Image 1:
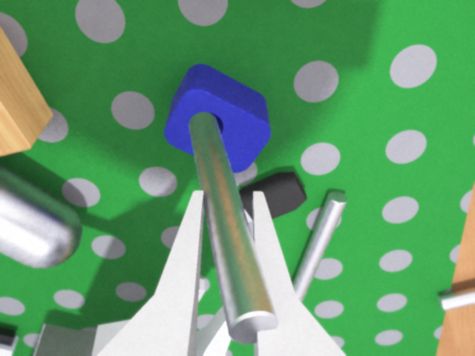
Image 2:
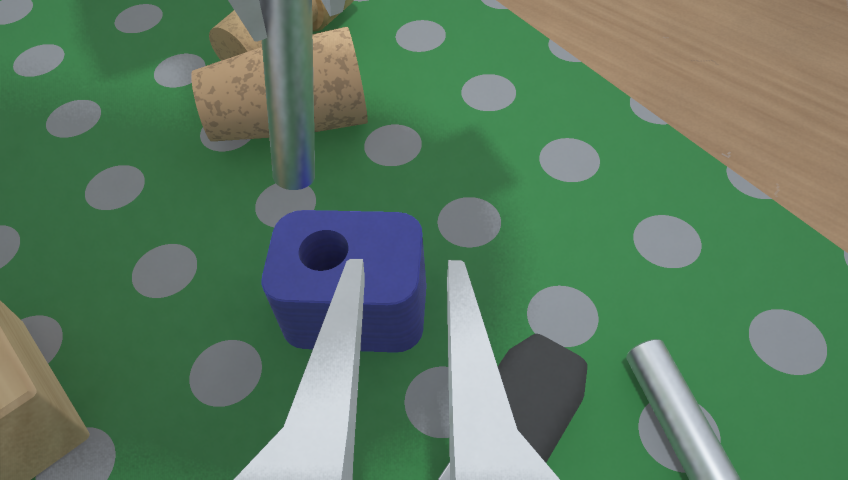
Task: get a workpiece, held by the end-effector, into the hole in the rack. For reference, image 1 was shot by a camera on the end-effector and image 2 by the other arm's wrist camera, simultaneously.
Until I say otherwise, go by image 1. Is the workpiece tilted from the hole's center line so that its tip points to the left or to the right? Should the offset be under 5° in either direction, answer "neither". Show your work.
Tip at [202, 124]
50 mm back along its center line: [234, 252]
If it were straight, that would be at [188, 258]
The difference has a component of 45.5 px to the right
At about 5.32 px/mm, that's 45.5 / 5.32 = 8.6 mm
Its tail end leans asin(8.6 / 50) = 10° that way, so its tip points to the left
Answer: Left

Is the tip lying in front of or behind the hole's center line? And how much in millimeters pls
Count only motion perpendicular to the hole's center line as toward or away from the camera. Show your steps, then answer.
Image 1: tip at [202, 124], hole at [207, 126]
Image 2: tip at [294, 176], hole at [323, 249]
Let g be the gap along the axis, d the offset away from image 1's camera, and s the offset to the right in image 1
s ≈ -1.4 mm
In image 1 it looks -0.5 mm out along the axis: 0.5 g + 0.86 d + 0.01 s = -0.5
In image 2 it looks 15.4 mm out along the axis: 0.6 g - 0.8 d + 0.02 s = 15.4
Solving: g = 14.1 mm, d = -8.7 mm
Answer: 8.7 mm in front

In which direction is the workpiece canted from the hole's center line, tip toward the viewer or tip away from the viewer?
Away

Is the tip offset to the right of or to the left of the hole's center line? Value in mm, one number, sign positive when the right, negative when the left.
-1.4
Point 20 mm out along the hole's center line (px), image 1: [204, 162]
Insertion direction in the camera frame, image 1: [-0.01, -0.60, 0.80]
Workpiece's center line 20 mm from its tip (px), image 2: [289, 93]
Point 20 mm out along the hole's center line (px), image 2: [305, 186]
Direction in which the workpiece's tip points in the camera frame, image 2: [-0.10, 0.66, 0.75]
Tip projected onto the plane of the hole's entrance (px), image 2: [307, 220]
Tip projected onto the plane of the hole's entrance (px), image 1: [205, 101]

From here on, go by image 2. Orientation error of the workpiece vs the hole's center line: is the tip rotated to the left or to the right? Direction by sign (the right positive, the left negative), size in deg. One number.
-10
